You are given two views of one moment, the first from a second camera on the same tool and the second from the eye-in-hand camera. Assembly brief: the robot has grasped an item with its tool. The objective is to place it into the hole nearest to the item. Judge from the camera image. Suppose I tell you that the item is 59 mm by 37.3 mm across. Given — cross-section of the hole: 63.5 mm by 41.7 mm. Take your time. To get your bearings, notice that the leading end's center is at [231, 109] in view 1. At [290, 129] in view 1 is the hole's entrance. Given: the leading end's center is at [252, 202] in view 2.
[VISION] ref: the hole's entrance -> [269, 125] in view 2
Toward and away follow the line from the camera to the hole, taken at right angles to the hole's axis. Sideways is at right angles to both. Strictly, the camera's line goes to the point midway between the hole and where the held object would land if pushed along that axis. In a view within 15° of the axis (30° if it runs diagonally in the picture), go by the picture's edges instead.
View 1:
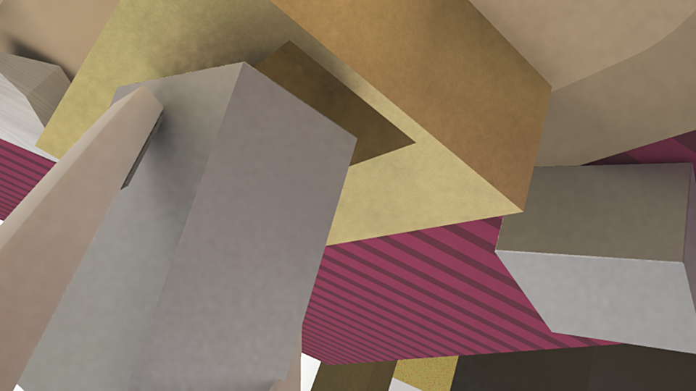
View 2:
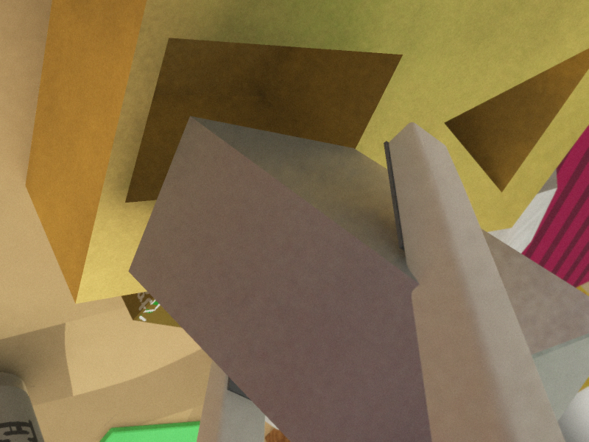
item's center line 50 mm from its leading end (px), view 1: [165, 294]
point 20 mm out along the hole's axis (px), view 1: [262, 187]
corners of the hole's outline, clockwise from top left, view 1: [187, 118], [289, 39], [416, 142], [290, 187]
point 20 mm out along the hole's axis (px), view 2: [313, 179]
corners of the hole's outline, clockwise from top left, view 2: [168, 37], [403, 54], [337, 184], [124, 202]
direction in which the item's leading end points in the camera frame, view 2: [-0.66, -0.51, 0.55]
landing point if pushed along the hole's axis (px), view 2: [239, 184]
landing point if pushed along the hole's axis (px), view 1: [242, 89]
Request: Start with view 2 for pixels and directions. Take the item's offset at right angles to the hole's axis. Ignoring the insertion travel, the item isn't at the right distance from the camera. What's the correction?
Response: Bring it closer to the camera.
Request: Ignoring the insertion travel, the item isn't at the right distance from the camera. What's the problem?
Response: It's too far from the camera.
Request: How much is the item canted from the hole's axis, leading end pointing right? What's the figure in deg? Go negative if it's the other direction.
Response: -13.5
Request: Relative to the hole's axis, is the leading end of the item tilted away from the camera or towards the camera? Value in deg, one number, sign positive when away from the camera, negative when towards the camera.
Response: 1.1
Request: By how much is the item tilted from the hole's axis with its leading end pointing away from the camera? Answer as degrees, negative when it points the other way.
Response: 1.1
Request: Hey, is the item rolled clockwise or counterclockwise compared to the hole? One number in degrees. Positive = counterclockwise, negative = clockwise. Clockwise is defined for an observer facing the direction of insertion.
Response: -14.2
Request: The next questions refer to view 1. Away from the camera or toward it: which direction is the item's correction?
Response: Away from the camera.
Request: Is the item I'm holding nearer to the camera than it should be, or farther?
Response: It's nearer than it should be.
